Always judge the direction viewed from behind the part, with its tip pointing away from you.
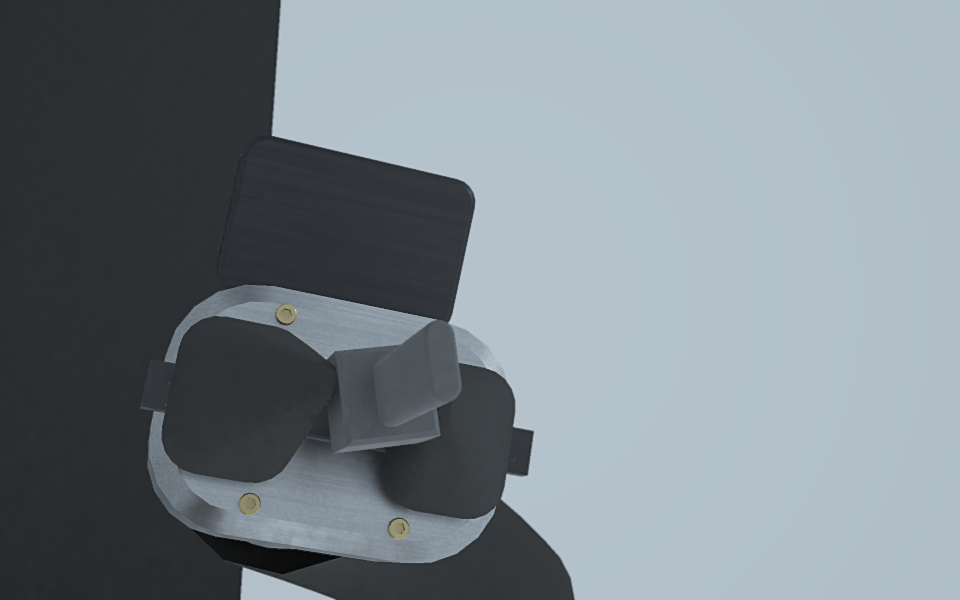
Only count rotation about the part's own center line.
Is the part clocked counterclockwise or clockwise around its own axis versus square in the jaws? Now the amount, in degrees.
17 deg clockwise
